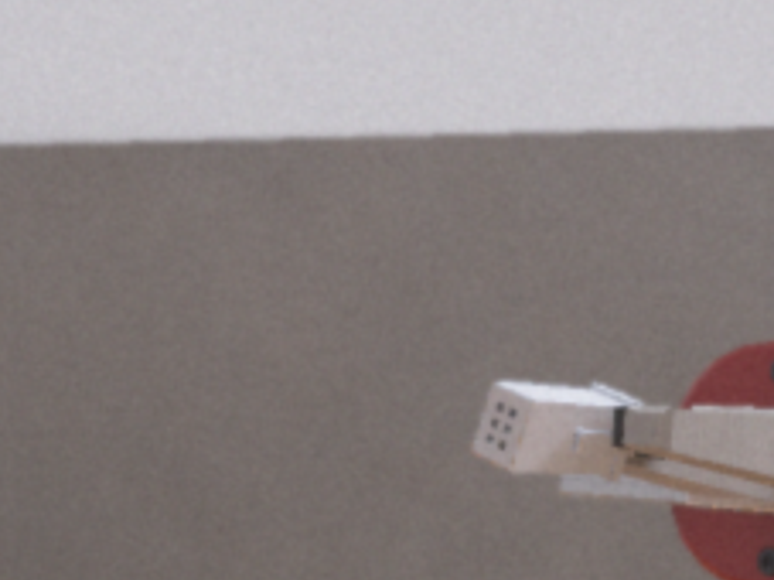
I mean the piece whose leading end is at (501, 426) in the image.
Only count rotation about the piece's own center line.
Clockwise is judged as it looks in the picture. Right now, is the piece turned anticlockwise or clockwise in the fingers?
clockwise
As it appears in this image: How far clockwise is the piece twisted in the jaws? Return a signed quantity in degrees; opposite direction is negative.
18
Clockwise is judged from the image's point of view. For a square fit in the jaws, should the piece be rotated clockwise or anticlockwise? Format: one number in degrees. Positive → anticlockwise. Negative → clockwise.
18
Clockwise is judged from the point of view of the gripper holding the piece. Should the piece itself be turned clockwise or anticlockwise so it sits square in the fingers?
clockwise
